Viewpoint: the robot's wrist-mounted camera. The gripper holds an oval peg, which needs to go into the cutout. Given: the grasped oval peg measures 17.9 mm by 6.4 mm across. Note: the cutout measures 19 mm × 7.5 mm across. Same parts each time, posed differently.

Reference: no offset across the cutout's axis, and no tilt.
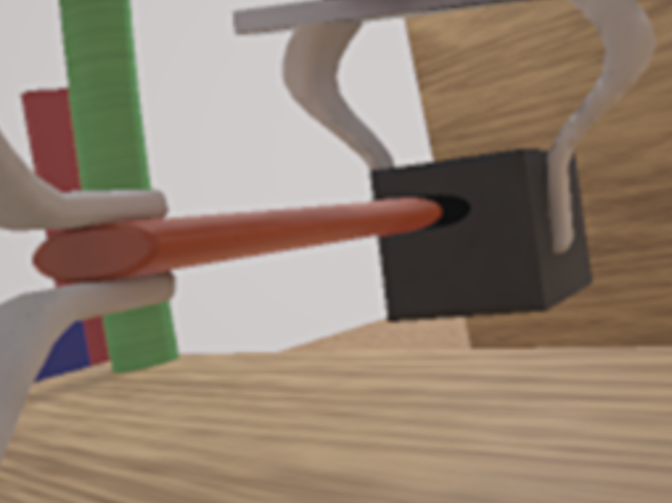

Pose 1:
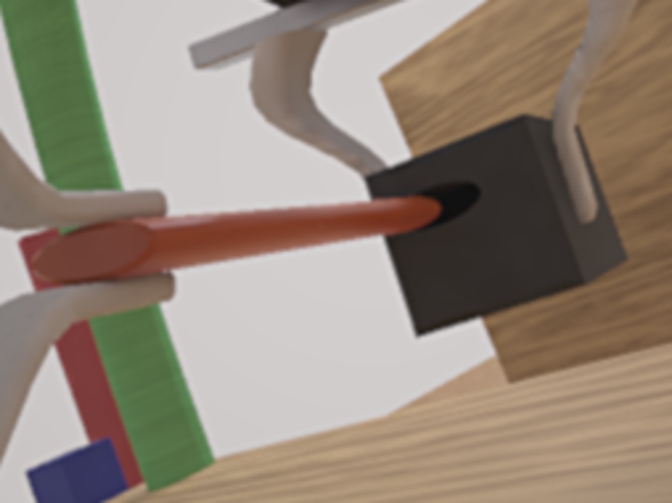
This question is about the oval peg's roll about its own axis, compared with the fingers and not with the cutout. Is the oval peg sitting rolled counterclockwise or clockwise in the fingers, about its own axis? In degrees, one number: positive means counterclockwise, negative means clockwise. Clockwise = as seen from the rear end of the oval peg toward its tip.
+4.7
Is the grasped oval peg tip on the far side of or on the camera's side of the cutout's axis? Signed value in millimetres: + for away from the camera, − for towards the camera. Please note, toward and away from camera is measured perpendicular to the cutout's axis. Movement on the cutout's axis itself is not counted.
+8
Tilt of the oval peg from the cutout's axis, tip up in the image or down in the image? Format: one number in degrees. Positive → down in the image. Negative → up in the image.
0.0
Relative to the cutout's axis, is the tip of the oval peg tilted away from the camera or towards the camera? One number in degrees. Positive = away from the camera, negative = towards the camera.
0.0
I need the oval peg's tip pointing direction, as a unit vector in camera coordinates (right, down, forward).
[0.41, 0.01, 0.91]
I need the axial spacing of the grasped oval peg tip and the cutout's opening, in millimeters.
0

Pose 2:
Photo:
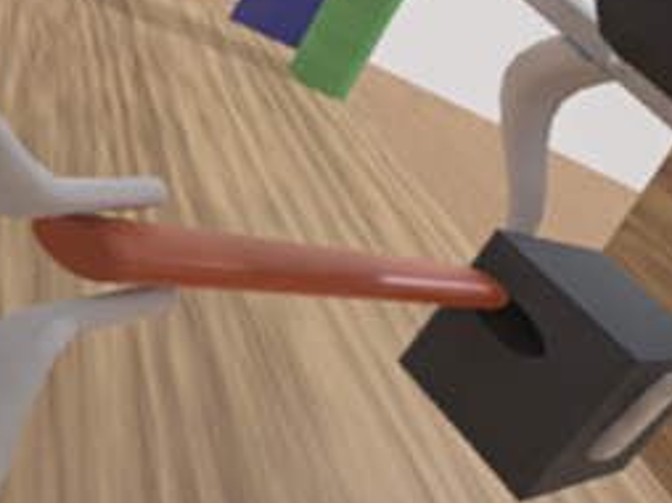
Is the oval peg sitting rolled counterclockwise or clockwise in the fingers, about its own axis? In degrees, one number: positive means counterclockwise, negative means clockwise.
-21.9
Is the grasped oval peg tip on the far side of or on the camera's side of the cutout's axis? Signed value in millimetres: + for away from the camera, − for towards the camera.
+8
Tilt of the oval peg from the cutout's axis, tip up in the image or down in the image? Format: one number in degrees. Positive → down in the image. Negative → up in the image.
0.0
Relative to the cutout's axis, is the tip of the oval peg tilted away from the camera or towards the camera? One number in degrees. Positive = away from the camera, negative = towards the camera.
0.0
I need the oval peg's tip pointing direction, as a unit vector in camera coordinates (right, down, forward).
[0.58, 0.16, 0.80]
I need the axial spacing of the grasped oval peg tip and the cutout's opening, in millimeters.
1

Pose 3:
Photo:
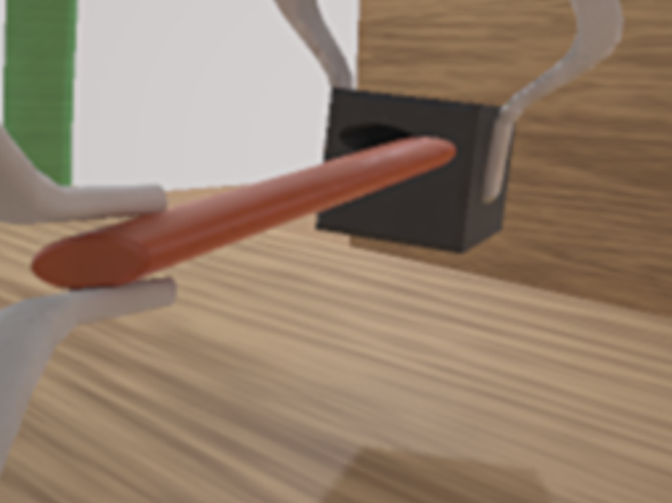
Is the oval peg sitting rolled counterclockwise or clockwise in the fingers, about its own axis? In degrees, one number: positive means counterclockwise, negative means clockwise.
-0.8
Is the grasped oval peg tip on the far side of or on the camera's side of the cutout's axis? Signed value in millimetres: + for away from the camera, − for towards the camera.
-15
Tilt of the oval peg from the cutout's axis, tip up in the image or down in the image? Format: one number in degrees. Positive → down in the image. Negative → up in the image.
-5.6
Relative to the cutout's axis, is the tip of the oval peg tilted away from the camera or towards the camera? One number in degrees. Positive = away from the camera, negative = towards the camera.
-9.3
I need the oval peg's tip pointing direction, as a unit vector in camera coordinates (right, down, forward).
[0.45, -0.14, 0.88]
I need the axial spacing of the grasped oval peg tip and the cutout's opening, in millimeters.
25

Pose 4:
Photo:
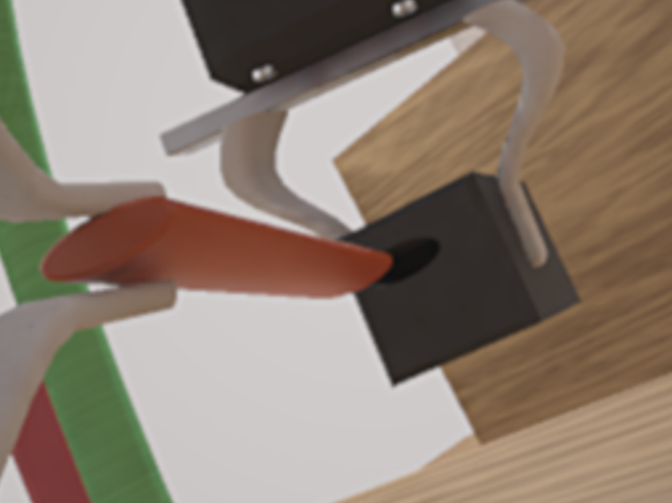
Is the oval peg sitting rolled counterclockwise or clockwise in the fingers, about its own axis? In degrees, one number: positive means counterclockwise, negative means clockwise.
+17.5
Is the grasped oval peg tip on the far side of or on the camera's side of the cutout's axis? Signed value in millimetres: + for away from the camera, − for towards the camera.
+6
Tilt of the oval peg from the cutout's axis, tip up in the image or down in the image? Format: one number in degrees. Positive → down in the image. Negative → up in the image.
+5.1
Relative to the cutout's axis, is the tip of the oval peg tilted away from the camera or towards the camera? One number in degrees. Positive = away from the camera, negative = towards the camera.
+5.8
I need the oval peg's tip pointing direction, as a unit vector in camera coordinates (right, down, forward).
[0.28, 0.17, 0.94]
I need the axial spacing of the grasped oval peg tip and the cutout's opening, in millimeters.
13

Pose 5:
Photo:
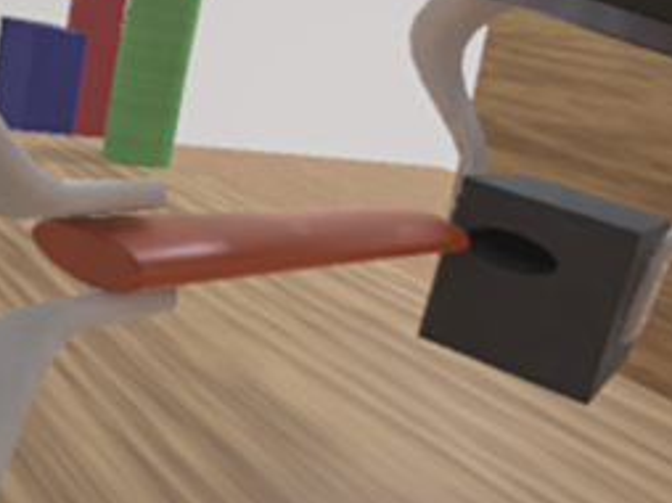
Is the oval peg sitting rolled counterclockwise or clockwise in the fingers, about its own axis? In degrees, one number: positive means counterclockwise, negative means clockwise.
-23.6
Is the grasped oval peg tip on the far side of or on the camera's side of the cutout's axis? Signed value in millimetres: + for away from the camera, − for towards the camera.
+14
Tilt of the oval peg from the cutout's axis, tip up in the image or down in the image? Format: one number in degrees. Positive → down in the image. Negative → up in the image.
+2.5
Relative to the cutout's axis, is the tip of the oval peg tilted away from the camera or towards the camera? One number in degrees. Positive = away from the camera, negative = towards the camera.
-4.2
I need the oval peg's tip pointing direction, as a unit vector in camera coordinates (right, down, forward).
[0.49, 0.04, 0.87]
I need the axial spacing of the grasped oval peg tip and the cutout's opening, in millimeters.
3

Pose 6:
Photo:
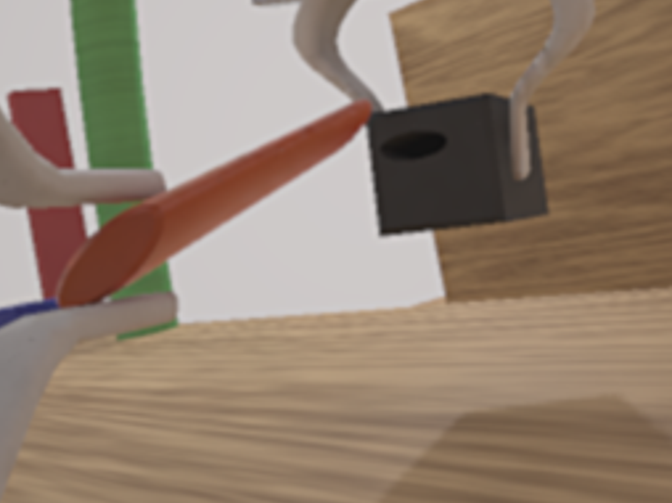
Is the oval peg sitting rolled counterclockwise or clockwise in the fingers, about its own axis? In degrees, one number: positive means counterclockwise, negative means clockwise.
+32.4
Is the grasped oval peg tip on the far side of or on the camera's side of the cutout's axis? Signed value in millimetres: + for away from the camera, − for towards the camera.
-7
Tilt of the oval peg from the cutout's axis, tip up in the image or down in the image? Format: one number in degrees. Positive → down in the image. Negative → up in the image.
-11.1
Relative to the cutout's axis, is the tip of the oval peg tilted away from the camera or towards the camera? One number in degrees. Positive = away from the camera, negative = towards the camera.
+9.3
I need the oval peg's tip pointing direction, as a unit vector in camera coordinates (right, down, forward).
[0.25, -0.19, 0.95]
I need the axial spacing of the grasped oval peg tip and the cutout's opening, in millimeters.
59

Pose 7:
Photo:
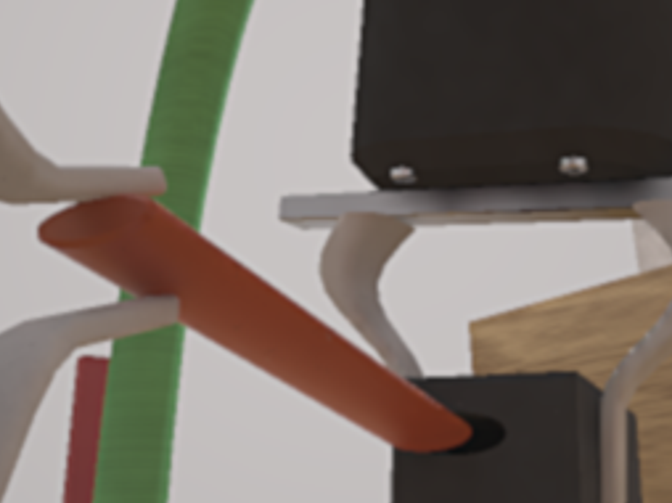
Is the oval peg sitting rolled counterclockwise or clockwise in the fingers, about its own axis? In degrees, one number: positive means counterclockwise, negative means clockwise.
+1.3
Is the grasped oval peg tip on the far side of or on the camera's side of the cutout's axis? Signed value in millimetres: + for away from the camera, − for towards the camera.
+5
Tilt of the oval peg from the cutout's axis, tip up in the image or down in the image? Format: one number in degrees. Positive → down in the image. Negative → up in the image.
+6.4
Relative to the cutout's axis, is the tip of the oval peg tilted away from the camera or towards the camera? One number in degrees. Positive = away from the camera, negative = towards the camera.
-4.3
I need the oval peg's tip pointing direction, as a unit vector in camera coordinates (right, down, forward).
[0.47, 0.50, 0.73]
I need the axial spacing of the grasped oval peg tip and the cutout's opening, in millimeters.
1
